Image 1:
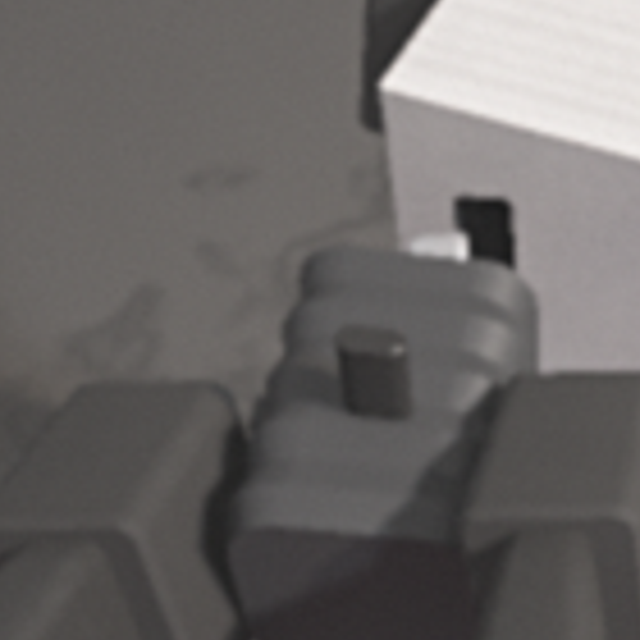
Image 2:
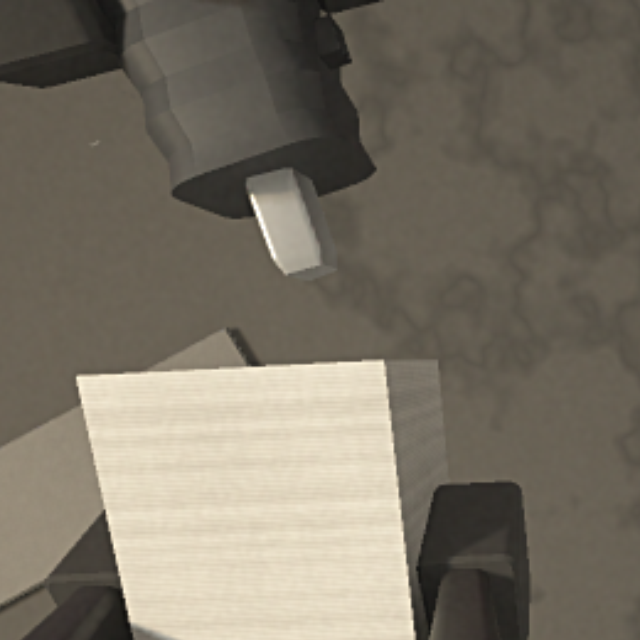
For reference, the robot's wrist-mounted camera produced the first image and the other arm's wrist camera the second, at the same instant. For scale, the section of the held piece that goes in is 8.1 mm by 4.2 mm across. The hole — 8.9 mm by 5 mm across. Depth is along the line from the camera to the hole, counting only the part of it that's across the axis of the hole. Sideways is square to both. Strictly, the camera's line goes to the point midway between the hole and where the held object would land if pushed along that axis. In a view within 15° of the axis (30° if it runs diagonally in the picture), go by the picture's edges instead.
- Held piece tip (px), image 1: (441, 265)
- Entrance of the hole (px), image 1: (484, 236)
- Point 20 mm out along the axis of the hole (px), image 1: (378, 420)
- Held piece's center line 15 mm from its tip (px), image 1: (406, 422)
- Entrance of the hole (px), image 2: (339, 363)
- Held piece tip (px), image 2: (313, 272)
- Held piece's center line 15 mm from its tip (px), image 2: (250, 95)
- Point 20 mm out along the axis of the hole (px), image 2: (310, 140)
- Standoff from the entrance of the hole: 8.1 mm
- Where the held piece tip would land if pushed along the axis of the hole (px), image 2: (325, 363)
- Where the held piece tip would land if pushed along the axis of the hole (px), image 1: (483, 195)
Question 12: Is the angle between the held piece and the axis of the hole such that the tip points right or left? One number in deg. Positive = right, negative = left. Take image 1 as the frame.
-12
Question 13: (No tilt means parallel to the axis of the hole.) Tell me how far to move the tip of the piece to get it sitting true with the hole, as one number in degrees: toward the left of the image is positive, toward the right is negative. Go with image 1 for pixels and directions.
-12°
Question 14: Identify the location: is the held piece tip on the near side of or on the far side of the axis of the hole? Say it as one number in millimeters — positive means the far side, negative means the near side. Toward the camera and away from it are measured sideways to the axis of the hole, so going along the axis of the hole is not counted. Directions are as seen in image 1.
-3.8
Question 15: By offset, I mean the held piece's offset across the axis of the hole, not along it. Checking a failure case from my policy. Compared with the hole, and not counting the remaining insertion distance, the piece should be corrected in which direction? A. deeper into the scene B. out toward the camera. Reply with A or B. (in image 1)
A
